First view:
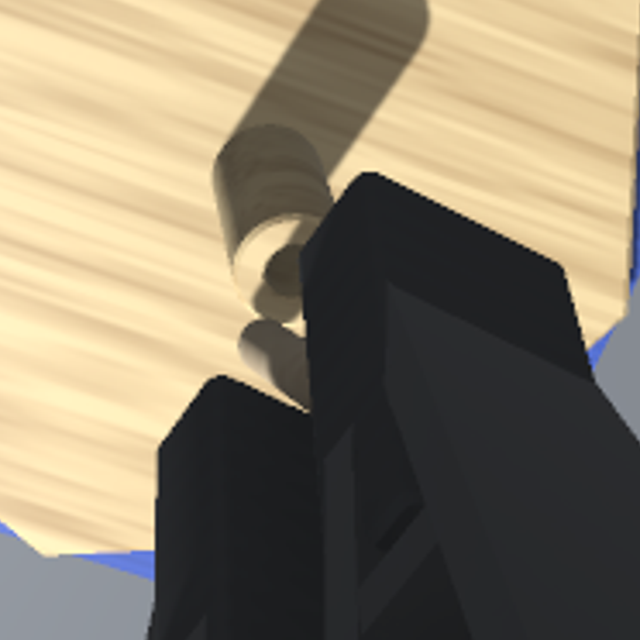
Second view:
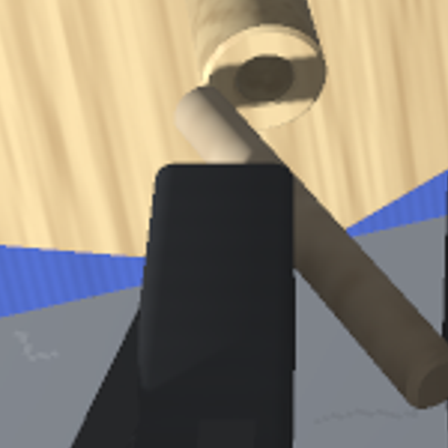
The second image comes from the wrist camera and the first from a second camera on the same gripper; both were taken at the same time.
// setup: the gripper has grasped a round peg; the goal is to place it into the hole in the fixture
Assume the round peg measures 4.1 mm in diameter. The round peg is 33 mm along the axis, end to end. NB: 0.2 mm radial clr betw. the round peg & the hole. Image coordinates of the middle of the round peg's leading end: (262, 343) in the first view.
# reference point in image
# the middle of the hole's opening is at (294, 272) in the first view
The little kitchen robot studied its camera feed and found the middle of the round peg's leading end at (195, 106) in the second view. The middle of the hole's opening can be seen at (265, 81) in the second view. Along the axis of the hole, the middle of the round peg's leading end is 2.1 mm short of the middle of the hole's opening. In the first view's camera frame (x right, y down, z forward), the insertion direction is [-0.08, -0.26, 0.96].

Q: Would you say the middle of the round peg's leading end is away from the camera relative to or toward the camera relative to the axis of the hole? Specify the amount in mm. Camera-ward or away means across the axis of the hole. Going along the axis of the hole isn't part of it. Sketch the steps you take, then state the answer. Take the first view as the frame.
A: The first view: tip at (262, 343), hole at (294, 272)
The second view: tip at (195, 106), hole at (265, 81)
Let g be the gap along the axis, d the offset away from the first view's camera, and s the offset to the right in the first view
s ≈ -3.8 mm
In the first view it looks 4.5 mm out along the axis: 0.46 g + 0.89 d + 0.02 s = 4.5
In the second view it looks -5.5 mm across the axis (right is positive): -0.84 d + 0.54 s = -5.5
Solving: g = 2.0 mm, d = 4.1 mm
Answer: 4.1 mm away
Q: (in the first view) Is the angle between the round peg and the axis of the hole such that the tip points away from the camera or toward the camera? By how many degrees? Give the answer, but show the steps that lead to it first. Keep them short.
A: Tip at (262, 343)
10 mm back along its center line: (295, 366)
If it were straight, that would be at (277, 410)
The difference has a component of 33.0 px toward the camera
At about 12.18 px/mm, that's 33.0 / 12.18 = 2.7 mm
Its rear end leans asin(2.7 / 10) = 16° that way, so its tip points away from the camera
Answer: 16 deg away
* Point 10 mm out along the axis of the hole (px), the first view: (311, 334)
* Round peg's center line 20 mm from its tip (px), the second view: (329, 259)
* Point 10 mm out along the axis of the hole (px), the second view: (286, 164)
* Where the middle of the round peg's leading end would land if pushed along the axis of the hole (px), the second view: (192, 90)
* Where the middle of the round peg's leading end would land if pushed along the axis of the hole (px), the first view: (259, 331)
